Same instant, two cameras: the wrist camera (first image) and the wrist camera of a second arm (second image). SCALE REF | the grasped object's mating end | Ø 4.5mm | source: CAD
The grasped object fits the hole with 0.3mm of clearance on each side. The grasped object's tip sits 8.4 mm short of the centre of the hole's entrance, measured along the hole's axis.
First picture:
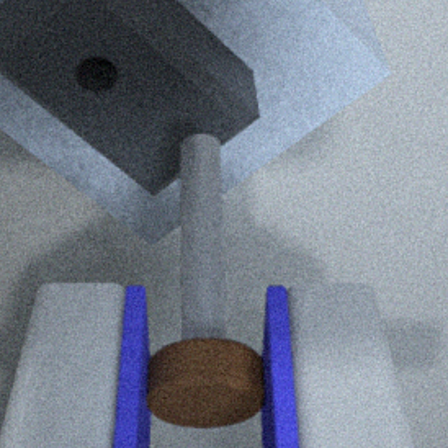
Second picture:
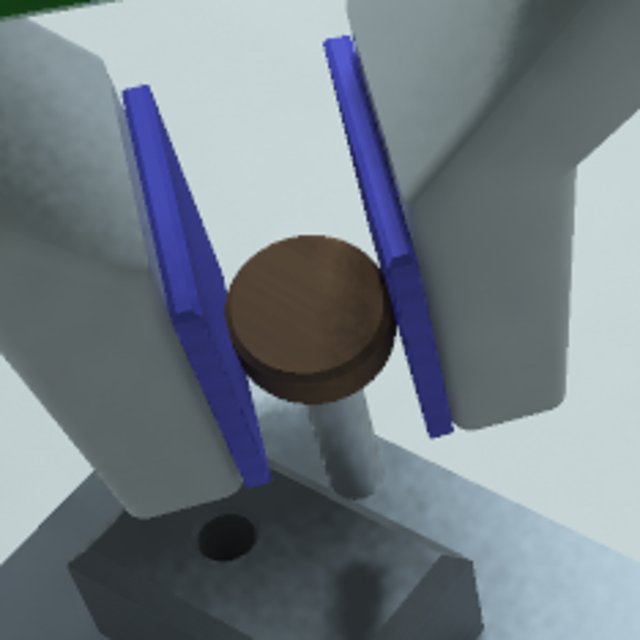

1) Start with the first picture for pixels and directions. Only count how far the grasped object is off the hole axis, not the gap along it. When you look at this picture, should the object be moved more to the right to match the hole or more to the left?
left

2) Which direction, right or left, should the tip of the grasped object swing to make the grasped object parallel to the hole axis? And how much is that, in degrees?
0°

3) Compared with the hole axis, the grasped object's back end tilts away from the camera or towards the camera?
away

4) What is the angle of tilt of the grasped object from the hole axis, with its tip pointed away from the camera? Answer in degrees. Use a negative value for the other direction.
-16

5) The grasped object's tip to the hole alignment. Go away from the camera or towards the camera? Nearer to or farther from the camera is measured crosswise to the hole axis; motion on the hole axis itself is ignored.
towards

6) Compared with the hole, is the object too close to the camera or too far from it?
Too far
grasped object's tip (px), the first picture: [200, 146]
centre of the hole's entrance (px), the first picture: [96, 77]
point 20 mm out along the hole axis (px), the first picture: [82, 190]
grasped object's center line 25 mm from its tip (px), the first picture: [205, 367]
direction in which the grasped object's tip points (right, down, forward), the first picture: [-0.02, -0.70, 0.71]
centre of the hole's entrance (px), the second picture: [225, 534]
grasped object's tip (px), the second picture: [356, 474]
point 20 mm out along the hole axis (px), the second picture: [167, 378]
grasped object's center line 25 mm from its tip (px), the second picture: [314, 329]
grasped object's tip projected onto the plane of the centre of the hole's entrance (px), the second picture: [371, 535]
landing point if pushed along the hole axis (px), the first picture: [198, 102]

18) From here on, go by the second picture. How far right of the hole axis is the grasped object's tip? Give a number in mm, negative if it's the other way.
+12

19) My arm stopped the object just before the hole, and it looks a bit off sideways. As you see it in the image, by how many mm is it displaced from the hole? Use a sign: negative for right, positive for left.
-12 mm

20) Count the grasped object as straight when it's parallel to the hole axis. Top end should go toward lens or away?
away
